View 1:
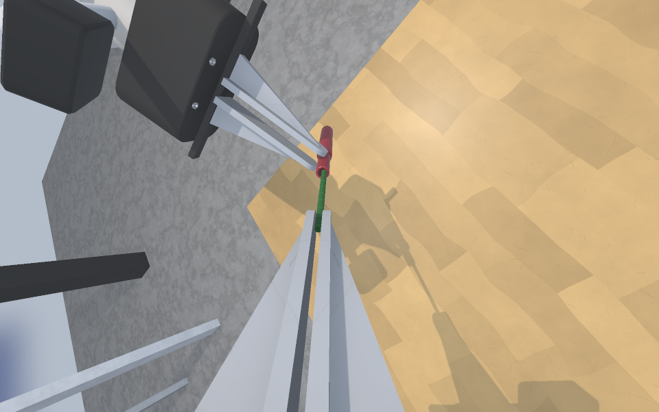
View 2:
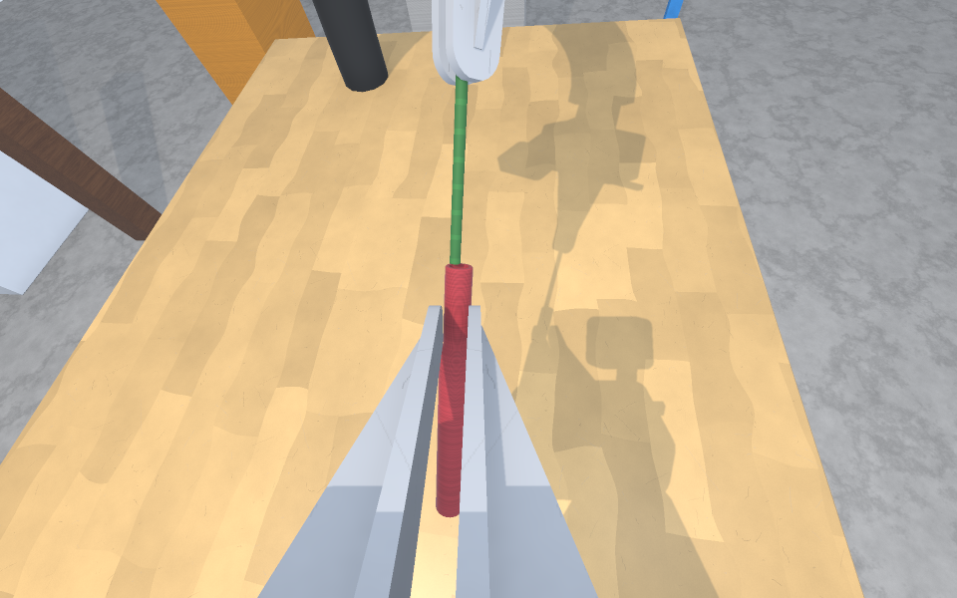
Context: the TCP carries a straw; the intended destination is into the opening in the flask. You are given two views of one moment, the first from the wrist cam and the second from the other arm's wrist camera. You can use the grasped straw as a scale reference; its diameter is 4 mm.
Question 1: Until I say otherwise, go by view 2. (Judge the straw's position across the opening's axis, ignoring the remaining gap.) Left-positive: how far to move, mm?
-1.6 mm
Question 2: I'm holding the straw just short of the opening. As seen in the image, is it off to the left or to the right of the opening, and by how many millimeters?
To the left, 1.6 mm
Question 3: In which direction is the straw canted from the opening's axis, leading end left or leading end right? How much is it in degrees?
0°
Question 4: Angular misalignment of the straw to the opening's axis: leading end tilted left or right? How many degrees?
0°
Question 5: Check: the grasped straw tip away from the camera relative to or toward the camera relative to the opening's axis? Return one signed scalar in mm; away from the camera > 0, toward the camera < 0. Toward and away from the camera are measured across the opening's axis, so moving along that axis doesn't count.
0.6
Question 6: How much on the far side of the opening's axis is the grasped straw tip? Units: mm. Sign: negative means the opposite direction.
0.6
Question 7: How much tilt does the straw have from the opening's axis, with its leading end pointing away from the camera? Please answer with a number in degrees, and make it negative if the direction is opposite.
0
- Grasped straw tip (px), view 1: (324, 172)
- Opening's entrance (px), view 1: (322, 172)
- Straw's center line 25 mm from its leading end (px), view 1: (322, 187)
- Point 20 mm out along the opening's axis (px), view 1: (321, 184)
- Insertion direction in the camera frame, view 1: [0.02, -0.52, 0.85]
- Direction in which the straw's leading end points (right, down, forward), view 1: [0.02, -0.53, 0.85]
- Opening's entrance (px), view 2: (459, 266)
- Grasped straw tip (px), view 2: (455, 263)
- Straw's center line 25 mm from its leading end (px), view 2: (457, 193)
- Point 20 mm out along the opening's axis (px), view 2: (461, 211)
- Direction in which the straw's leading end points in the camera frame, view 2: [-0.06, 0.94, 0.32]
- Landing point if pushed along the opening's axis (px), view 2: (454, 265)
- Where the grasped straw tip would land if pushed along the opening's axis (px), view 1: (324, 171)
